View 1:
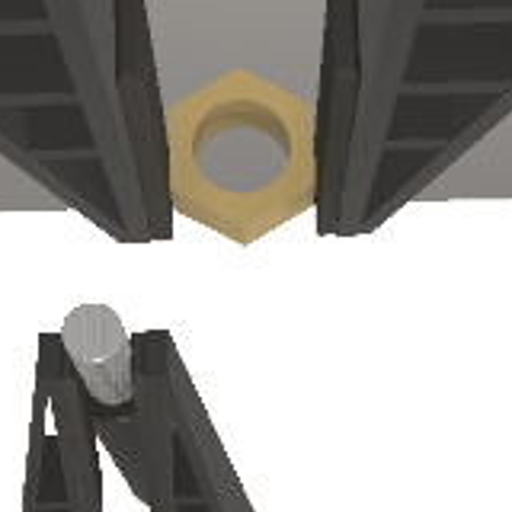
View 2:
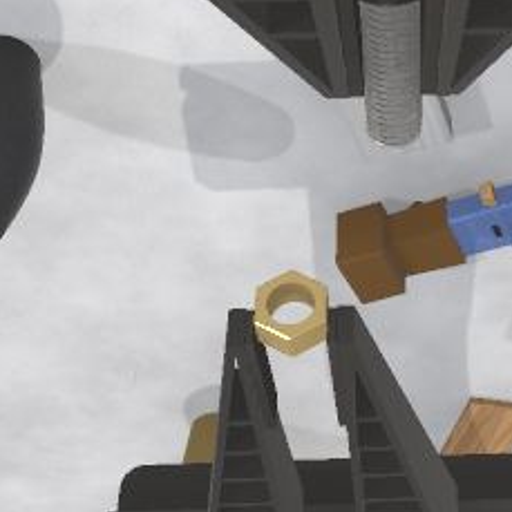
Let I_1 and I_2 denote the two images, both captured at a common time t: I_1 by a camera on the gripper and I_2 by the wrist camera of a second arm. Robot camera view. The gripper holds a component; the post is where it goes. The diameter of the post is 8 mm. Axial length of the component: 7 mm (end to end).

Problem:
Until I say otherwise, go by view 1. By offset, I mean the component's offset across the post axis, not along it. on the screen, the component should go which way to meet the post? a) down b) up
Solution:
a

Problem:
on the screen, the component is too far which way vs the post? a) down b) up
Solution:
b

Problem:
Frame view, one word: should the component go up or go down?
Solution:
down

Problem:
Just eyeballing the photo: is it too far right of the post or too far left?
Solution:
It's too far right.

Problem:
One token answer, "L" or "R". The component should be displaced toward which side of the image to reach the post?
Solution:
L
